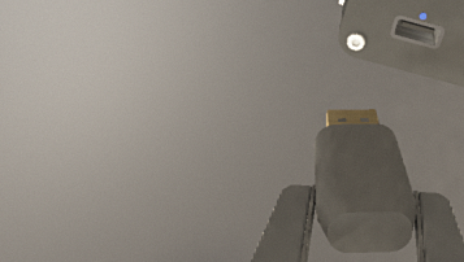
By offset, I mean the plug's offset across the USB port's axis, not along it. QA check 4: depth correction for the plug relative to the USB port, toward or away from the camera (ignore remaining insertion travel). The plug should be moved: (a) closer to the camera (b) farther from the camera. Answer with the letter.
a
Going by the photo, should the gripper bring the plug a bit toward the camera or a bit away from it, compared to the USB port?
A bit toward the camera, 8.1 mm.
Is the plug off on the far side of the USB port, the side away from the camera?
Yes
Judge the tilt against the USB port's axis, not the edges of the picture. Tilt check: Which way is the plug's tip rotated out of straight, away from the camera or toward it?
The tip is rotated 8° away from the camera.
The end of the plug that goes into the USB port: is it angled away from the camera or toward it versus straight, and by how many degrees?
Away from the camera, 8°
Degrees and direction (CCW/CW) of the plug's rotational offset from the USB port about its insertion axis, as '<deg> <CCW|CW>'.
14 CCW
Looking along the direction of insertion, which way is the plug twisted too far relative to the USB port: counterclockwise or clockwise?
counterclockwise
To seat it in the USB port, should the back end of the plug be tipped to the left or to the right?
left
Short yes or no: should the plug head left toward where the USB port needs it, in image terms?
No
